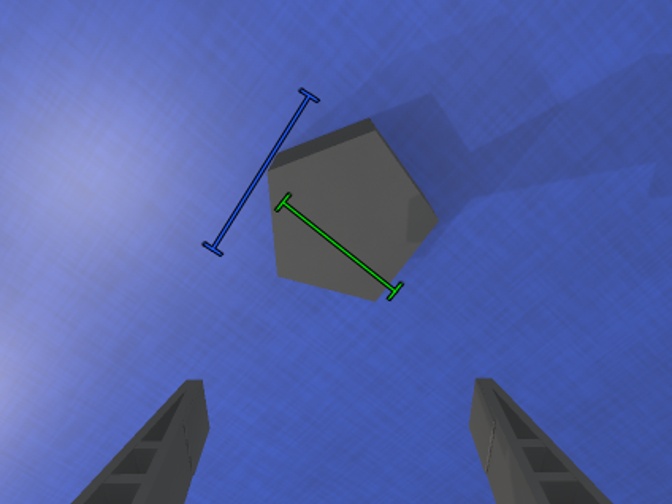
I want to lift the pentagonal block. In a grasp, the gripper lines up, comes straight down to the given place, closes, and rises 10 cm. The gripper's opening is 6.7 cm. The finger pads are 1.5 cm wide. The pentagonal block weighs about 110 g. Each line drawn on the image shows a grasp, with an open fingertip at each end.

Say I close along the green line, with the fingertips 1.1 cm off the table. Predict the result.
A finger hits the pentagonal block on the way in.
